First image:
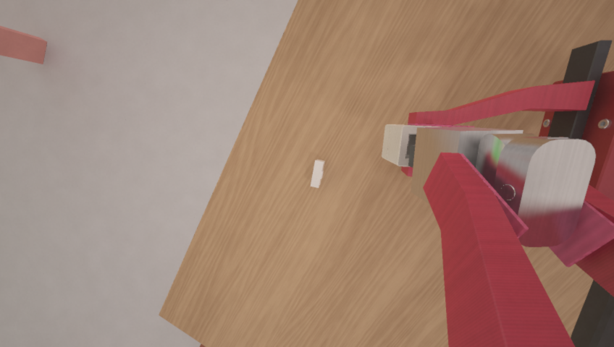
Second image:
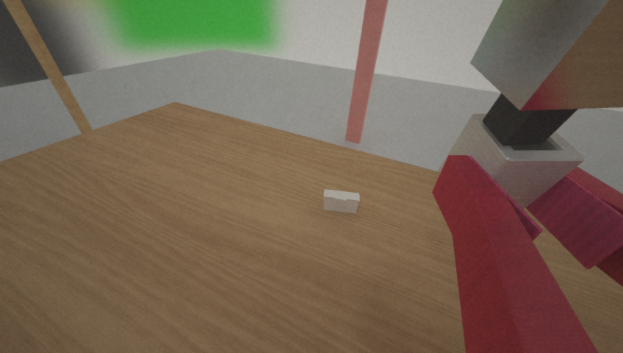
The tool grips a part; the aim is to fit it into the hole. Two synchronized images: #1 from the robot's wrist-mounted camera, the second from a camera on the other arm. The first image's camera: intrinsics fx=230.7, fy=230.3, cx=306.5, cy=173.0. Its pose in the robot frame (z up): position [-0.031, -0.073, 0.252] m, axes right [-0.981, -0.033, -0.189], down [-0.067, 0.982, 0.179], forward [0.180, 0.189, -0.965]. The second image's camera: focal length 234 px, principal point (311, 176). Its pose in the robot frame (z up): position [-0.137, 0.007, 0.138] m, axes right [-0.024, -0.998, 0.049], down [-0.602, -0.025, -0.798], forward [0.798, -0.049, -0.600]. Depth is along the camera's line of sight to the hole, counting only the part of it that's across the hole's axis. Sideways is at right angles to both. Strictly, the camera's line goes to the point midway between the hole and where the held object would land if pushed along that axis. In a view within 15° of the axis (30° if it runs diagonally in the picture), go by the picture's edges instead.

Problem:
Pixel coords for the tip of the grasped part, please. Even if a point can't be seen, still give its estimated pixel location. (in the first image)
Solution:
(419, 155)
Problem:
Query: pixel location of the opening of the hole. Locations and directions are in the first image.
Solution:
(420, 147)
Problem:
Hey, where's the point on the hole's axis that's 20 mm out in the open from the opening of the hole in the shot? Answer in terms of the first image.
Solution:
(439, 151)
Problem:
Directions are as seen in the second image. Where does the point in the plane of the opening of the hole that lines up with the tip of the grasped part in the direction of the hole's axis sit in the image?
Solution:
(509, 133)
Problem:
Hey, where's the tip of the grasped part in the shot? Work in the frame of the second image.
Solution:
(509, 132)
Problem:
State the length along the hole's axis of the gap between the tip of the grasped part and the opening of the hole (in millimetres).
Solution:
0.4 mm
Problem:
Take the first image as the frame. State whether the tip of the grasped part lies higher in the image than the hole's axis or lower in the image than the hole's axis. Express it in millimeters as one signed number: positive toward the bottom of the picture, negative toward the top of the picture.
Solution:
4.6
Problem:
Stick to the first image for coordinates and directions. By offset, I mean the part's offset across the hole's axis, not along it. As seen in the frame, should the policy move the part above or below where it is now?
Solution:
Above
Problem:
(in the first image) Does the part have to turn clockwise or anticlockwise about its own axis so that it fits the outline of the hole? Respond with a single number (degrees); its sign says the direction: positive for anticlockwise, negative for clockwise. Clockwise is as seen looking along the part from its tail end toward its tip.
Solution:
-3
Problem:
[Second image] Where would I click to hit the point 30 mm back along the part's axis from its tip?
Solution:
(597, 28)
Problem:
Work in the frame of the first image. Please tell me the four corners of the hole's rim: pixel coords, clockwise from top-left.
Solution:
(410, 134), (434, 135), (430, 159), (406, 158)
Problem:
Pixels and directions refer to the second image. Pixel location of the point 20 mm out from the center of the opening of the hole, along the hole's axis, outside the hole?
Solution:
(576, 73)
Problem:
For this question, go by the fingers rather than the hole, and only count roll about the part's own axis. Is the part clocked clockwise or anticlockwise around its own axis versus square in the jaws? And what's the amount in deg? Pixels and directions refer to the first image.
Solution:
anticlockwise, 3 degrees
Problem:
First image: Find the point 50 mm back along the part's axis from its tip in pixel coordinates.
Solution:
(487, 176)
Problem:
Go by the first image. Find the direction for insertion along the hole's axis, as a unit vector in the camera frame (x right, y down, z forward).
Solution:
[-0.01, -0.23, 0.97]
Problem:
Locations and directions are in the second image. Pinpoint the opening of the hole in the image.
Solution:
(523, 134)
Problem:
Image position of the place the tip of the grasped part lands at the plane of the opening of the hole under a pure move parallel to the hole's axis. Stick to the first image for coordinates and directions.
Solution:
(418, 155)
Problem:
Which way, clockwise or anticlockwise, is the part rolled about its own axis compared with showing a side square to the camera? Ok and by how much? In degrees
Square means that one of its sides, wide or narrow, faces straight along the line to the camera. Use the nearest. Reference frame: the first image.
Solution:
anticlockwise, 17 degrees
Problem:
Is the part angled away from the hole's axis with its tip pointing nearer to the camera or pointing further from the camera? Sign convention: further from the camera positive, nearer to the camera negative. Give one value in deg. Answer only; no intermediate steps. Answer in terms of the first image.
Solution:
-2
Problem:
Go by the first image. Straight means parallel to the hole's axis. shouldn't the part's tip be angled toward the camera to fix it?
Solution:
no
